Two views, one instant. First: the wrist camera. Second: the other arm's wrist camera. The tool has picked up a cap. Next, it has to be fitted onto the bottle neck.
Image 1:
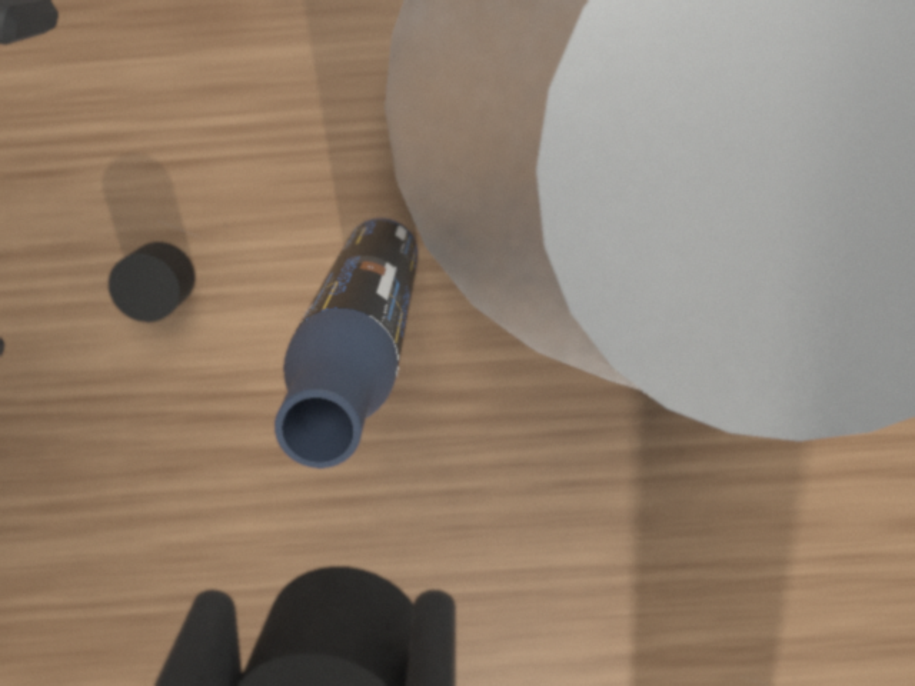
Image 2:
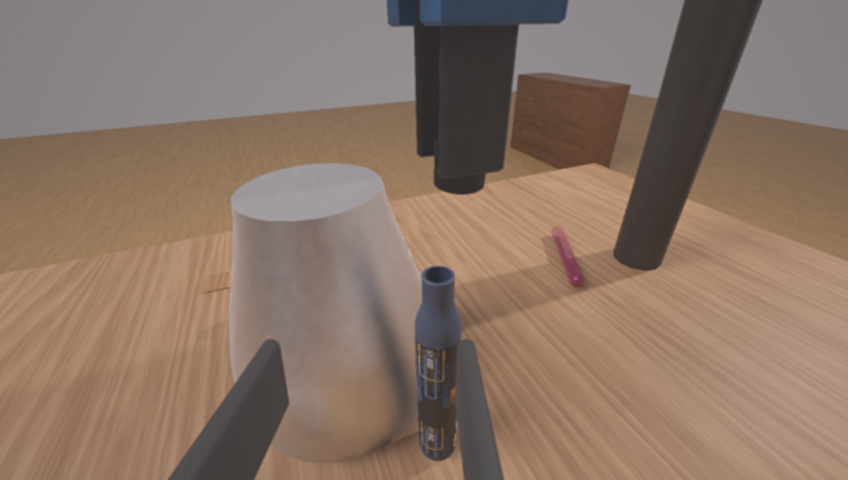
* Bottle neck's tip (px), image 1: (317, 430)
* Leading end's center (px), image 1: (346, 631)
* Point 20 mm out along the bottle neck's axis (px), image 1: (293, 496)
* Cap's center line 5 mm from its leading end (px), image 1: (338, 660)
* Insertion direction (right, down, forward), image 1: [0.00, -0.33, 0.94]
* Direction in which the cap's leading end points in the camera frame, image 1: [0.07, -0.35, 0.94]
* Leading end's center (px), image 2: (458, 183)
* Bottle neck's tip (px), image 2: (438, 274)
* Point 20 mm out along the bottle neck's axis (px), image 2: (438, 229)
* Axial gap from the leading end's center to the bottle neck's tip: 32.9 mm
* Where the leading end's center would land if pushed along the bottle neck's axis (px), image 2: (456, 258)
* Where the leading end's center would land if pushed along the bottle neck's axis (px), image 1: (372, 494)

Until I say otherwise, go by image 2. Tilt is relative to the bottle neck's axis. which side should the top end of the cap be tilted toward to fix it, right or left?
left

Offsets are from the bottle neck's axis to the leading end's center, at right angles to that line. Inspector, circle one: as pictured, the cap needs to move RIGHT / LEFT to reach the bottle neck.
Left

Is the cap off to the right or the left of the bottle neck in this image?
The right

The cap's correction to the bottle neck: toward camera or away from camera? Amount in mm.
Toward camera, 11.5 mm.

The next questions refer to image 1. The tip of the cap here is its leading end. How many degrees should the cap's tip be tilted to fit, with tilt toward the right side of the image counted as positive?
-4°

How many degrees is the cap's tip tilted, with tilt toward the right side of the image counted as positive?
4°
